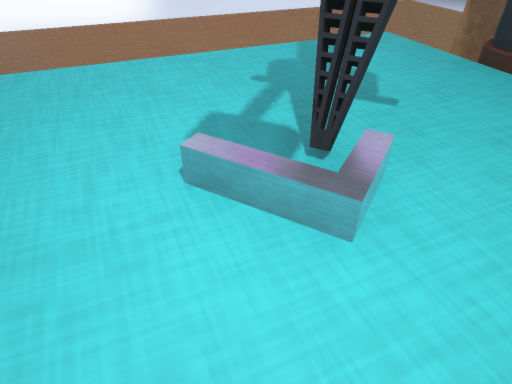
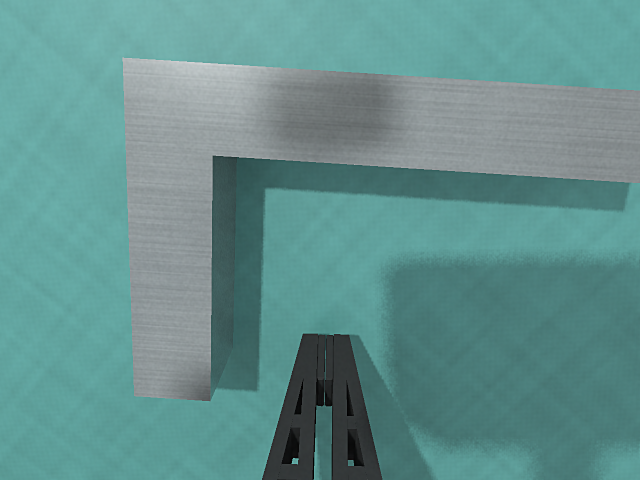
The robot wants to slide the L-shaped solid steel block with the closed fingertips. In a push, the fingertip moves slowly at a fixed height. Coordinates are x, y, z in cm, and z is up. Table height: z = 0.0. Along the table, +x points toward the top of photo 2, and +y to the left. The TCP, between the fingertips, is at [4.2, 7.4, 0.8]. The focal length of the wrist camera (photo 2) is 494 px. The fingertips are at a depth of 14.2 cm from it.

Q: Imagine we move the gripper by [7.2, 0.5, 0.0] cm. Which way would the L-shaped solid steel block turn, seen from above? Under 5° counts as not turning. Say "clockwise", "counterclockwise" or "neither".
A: neither

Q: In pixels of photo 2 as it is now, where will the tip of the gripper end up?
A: [306, 86]
